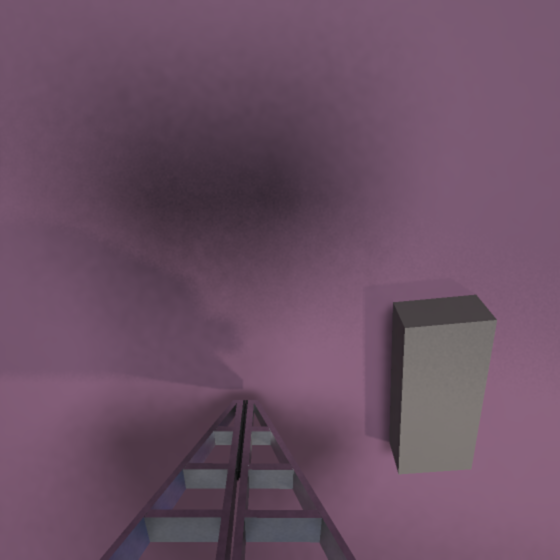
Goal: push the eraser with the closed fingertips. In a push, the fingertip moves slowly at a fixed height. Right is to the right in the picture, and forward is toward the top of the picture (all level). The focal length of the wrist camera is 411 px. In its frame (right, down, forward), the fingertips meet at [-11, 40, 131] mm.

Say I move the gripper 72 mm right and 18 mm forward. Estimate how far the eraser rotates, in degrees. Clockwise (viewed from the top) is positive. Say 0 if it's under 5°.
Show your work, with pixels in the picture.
The push goes from [245, 404] to [484, 359].
In the picture, it goes mostly right.
The center of mass is at [434, 390].
The push's line passes above the center of mass.
Pushing right, above the center of mass, turns it clockwise.
Answer: 49
